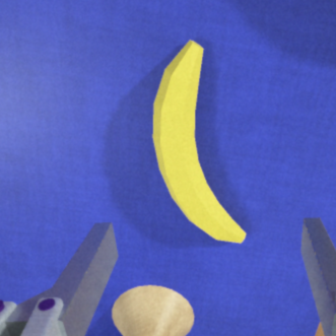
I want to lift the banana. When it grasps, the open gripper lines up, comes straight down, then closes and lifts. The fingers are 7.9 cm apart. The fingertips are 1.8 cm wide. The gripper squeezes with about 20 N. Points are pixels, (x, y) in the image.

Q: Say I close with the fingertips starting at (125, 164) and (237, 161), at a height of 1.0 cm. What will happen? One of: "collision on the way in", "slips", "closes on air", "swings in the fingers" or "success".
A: success
